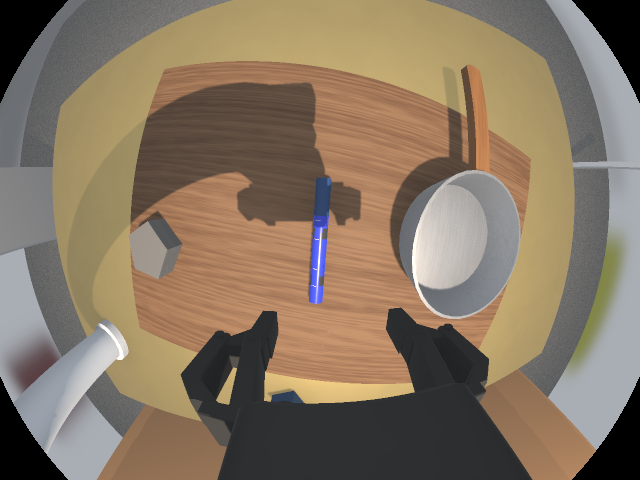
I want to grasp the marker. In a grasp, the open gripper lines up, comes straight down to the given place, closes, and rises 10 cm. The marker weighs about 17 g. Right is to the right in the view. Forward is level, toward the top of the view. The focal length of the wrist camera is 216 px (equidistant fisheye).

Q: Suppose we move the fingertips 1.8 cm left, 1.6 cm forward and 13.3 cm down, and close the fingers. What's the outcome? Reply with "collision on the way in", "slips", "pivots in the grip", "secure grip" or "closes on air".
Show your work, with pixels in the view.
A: Open fingertips: (280, 244) and (334, 244)
Their height above the table: 0.6 cm
Way in: clear.
The fingers overlap it by 1.1 cm from their tips.
Width at the pads: 1.5 cm
Once gripped, the pads press on it head-on.
Weight: about 17 g
Center of mass: (319, 242), 0.2 cm horizontally from the middle of where it's gripped
The pads can hold that.
Answer: secure grip

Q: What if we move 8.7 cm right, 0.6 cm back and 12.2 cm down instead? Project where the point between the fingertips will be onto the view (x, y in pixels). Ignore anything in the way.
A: (400, 264)

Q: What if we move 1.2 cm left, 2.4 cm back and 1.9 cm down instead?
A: (311, 337)
